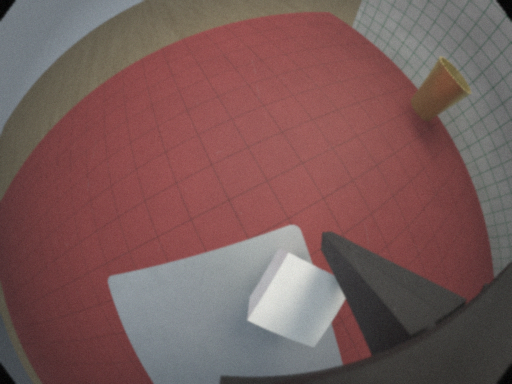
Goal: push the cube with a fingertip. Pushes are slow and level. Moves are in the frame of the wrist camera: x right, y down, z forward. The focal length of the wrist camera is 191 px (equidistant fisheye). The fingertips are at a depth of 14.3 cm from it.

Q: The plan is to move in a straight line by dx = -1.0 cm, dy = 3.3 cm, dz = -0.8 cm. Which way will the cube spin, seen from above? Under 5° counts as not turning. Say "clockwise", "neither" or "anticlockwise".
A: clockwise

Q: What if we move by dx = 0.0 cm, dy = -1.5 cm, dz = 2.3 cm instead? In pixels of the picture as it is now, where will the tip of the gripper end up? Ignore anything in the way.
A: (317, 218)

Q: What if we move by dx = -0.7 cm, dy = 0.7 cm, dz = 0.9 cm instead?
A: (313, 245)
